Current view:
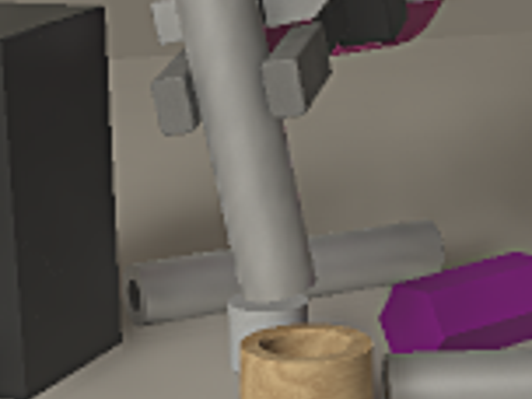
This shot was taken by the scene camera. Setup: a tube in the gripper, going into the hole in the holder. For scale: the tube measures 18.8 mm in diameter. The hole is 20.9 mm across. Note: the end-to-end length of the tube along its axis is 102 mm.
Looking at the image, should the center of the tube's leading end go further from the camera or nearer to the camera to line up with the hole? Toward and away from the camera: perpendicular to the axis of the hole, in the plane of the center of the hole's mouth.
Nearer

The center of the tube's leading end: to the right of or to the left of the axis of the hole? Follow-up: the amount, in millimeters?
Left, 6 mm

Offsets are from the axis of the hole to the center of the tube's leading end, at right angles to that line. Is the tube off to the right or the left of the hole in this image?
The left

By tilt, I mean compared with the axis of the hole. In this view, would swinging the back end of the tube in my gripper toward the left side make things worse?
Yes
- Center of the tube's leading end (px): [278, 287]
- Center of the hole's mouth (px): [305, 342]
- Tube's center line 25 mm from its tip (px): [257, 190]
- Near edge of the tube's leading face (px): [279, 300]
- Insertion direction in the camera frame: [0.04, 0.92, 0.40]
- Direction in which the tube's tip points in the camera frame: [0.22, 0.87, 0.44]
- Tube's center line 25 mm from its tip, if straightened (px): [277, 186]
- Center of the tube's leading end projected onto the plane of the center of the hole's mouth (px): [279, 332]
